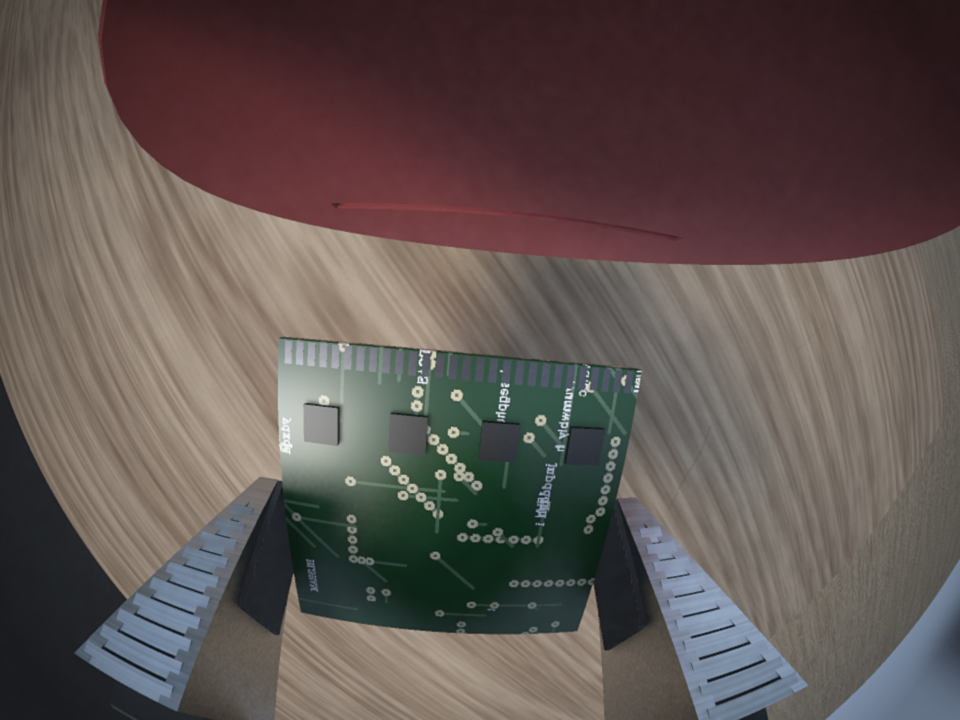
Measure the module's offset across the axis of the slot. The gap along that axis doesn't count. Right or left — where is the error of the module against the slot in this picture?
Left

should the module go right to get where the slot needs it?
yes

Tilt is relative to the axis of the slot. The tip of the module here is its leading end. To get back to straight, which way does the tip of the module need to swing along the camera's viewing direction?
Away from the camera

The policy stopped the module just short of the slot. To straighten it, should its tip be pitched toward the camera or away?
Its tip should be pitched away from the camera.

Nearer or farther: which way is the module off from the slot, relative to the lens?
Nearer

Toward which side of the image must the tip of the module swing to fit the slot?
Left
